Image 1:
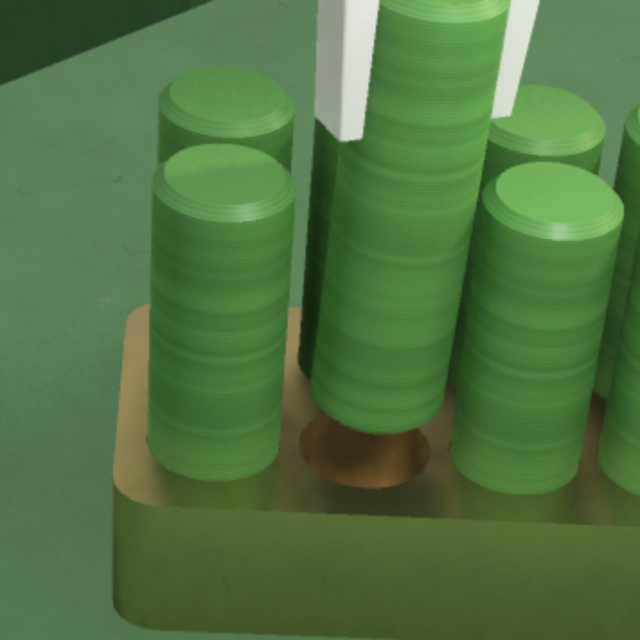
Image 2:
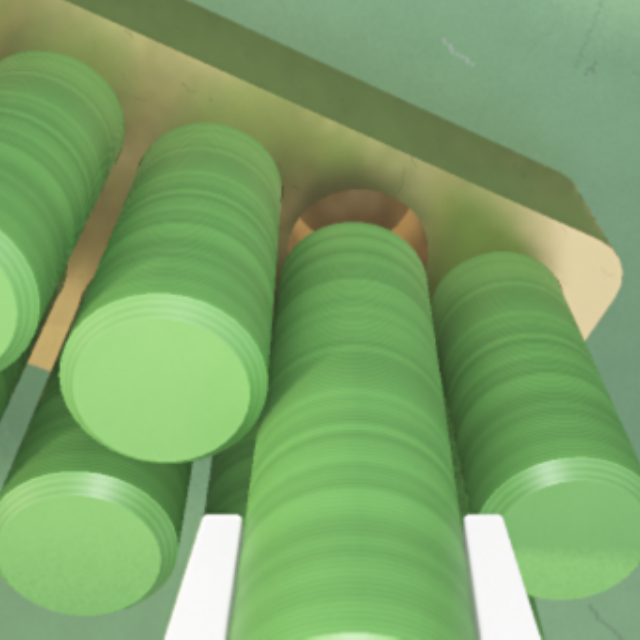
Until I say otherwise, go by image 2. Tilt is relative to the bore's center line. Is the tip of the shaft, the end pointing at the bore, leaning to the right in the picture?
Yes

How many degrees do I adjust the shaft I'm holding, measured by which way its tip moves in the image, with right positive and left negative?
-2°

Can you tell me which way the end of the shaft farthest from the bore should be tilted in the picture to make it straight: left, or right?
Right

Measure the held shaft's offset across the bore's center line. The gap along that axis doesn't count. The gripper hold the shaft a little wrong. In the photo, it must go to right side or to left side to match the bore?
Right side
